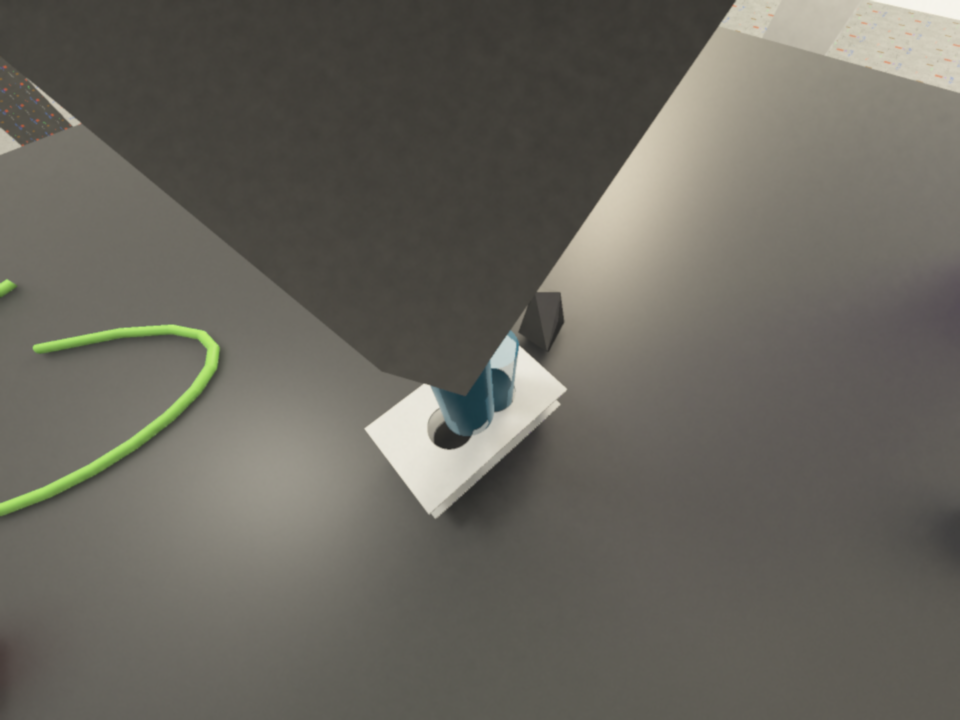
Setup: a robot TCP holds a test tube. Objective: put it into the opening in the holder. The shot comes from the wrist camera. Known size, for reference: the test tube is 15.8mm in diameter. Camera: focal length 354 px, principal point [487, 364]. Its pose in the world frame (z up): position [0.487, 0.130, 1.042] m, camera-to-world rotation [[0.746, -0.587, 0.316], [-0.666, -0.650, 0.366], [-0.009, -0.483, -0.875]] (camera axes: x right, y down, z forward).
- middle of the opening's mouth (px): [450, 426]
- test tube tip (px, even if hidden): [469, 412]
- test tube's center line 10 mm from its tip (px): [466, 400]
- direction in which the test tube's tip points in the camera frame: [0.04, 0.48, 0.88]
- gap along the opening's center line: 20.6 mm
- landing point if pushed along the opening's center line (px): [472, 433]

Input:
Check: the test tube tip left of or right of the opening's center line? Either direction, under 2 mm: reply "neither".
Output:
right

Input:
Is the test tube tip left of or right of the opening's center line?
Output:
right

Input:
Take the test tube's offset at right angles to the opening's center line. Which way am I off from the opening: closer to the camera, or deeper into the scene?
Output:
Closer to the camera.

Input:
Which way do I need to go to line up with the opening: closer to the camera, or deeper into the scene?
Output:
Deeper into the scene.

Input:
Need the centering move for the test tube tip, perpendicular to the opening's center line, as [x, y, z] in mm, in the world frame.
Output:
[-4.3, 7.4, 0.0]

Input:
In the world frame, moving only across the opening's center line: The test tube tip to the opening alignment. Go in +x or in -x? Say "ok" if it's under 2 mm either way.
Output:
-x

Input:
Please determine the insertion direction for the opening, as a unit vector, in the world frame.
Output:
[0.00, 0.00, -1.00]

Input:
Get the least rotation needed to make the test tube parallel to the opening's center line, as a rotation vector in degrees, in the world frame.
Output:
[1, 2, 0]
